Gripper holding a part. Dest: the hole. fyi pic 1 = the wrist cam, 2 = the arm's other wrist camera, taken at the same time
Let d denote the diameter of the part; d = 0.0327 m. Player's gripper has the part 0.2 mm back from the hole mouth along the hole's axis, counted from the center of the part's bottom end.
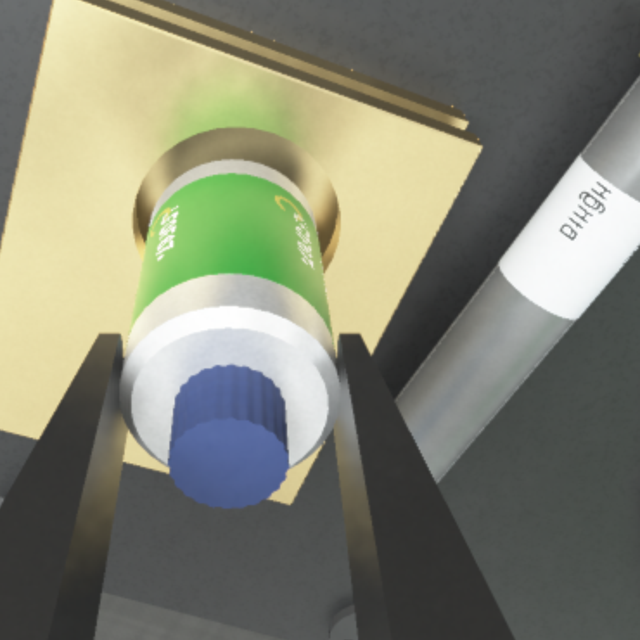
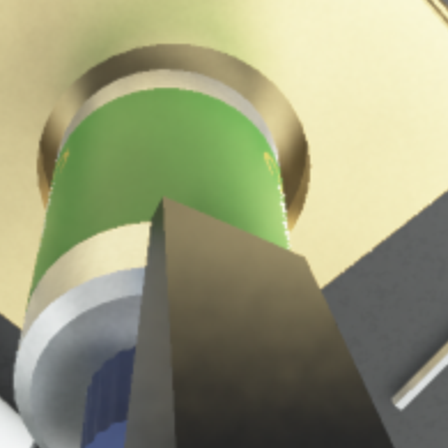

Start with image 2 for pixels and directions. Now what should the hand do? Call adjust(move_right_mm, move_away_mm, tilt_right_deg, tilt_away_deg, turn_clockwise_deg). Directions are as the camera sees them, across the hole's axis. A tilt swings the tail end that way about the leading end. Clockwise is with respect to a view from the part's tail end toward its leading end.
adjust(0.8, 1.2, 0, 0, 0)
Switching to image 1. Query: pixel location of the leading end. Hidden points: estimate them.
(233, 234)
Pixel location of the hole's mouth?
(236, 228)
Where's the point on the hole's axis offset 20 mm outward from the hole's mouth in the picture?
(235, 278)
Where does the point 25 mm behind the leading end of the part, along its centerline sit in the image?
(231, 300)
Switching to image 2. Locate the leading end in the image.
(168, 169)
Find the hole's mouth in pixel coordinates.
(173, 175)
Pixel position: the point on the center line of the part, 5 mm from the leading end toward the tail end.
(167, 185)
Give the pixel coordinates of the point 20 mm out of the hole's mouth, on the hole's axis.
(172, 244)
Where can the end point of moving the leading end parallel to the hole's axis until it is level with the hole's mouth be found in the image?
(168, 168)
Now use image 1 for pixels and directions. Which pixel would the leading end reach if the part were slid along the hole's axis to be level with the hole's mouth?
(233, 234)
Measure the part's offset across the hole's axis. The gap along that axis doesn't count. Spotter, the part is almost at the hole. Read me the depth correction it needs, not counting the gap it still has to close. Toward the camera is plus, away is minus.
+1.3 mm
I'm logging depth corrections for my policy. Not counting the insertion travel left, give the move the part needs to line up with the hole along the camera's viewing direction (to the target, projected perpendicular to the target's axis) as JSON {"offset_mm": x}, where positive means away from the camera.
{"offset_mm": -1.3}
